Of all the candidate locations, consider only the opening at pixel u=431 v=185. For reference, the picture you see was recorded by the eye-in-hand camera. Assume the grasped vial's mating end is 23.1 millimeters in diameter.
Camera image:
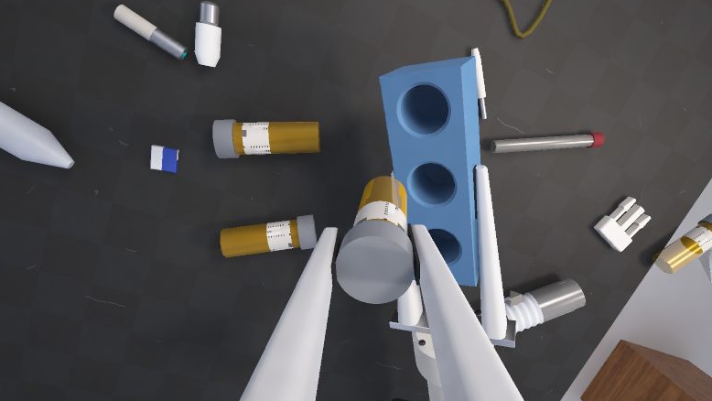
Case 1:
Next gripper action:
Swing the grasped vial's tail end 17° left and 6° down in the image, pivoting on its tip. Move the grasped vial 18 mm right and 3 mm down in the image. Then slide it straight in.
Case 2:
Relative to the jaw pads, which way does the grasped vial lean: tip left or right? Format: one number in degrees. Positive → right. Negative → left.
5
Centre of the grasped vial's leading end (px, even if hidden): (385, 196)
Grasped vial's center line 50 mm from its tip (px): (378, 240)
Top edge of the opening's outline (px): (433, 164)
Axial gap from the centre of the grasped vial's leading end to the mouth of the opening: 29 mm
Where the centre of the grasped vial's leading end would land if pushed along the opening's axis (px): (401, 175)
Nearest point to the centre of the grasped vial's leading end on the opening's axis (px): (417, 207)
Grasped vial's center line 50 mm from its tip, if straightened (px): (343, 246)
